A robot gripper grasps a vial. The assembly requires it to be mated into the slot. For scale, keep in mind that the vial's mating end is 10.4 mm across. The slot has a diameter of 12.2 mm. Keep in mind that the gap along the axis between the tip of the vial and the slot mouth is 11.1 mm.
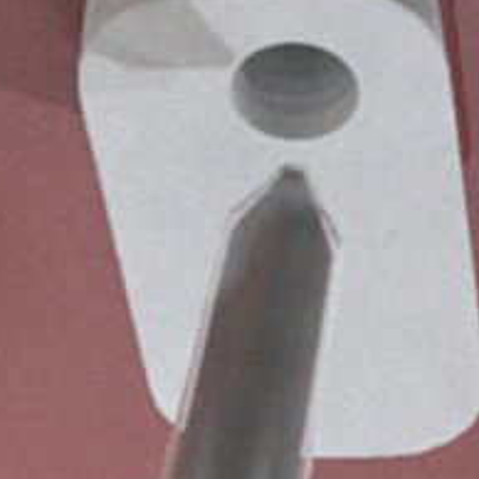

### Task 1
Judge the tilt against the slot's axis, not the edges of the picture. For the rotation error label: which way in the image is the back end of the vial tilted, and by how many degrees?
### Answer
Left, 9°

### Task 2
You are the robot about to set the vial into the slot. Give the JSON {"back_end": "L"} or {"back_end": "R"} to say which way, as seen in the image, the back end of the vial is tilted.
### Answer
{"back_end": "L"}
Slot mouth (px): [294, 92]
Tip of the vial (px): [295, 172]
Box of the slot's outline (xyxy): [230, 41, 359, 140]
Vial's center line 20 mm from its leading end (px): [263, 334]
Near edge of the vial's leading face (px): [295, 161]
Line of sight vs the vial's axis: 42°
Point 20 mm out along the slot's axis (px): [301, 241]
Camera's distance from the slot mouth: 17.8 cm
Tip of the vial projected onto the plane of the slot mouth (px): [292, 93]
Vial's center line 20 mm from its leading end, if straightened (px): [302, 341]
